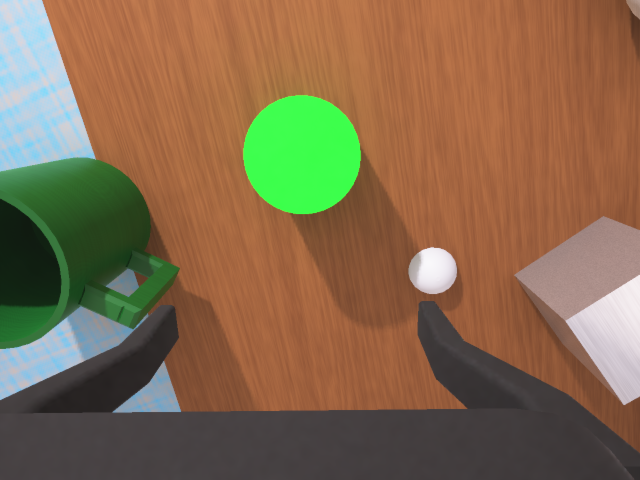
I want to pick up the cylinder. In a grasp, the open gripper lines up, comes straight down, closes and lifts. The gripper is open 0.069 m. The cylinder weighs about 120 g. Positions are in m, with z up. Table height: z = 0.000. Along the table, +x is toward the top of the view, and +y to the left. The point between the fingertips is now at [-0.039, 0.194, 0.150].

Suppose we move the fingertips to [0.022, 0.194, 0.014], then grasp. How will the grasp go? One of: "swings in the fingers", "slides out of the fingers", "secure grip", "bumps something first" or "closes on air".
slides out of the fingers

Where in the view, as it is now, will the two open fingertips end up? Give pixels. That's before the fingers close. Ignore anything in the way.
[248, 105] and [375, 102]

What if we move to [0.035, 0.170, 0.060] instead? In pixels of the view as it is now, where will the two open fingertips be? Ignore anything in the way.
[285, 73] and [444, 69]

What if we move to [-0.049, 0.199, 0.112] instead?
[201, 300] and [384, 297]

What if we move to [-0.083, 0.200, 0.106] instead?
[208, 368] and [375, 366]

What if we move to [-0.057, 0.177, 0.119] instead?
[255, 328] and [444, 326]
